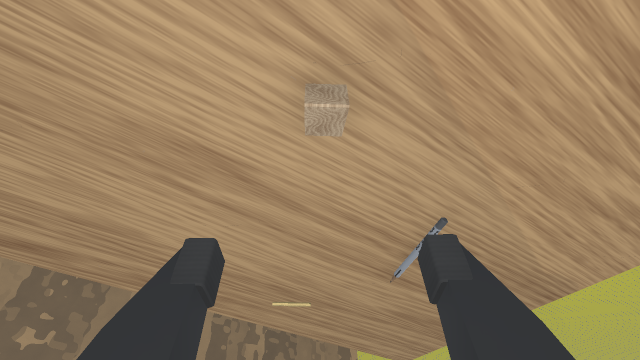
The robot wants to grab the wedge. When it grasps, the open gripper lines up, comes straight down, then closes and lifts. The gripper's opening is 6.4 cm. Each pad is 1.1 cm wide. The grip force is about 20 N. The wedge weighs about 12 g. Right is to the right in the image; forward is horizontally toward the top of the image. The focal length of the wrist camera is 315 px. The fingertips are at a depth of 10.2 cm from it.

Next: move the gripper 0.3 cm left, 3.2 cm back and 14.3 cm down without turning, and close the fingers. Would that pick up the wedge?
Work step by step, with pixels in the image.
Open fingertips: (270, 111) and (358, 110)
Their height above the table: 0.8 cm
Way in: clear.
The fingers overlap it by 1.5 cm from their tips.
Width at the pads: 2.8 cm
Once gripped, the pads press on it head-on.
Weight: about 12 g
Center of mass: (325, 110), 0.2 cm horizontally from the middle of where it's gripped
The pads can hold that.
Answer: Yes

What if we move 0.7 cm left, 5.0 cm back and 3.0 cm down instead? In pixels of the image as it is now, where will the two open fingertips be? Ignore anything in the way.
(240, 259) and (369, 257)

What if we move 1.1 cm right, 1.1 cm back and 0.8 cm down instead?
(263, 249) and (438, 247)

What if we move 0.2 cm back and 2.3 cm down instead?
(236, 203) and (404, 201)
